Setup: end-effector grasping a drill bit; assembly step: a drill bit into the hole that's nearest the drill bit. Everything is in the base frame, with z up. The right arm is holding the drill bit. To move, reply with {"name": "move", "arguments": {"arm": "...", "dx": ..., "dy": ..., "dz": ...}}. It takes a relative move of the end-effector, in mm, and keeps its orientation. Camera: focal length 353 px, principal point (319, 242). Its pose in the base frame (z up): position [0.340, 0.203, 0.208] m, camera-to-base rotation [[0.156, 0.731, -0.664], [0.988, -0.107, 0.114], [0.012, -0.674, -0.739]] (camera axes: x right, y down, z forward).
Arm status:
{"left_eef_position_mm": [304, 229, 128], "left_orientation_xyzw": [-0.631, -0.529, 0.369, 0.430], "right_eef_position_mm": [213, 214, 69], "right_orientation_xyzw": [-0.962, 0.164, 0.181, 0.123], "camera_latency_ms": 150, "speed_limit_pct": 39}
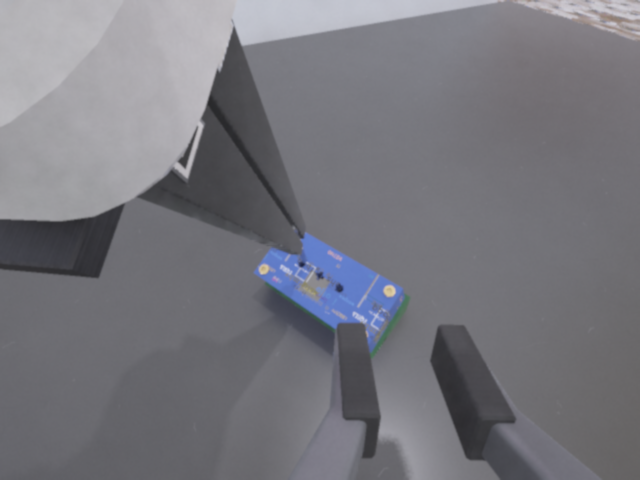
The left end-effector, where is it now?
[304, 229, 128]

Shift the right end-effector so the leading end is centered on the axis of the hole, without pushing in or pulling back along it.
{"name": "move", "arguments": {"arm": "right", "dx": 0, "dy": -3, "dz": -1}}
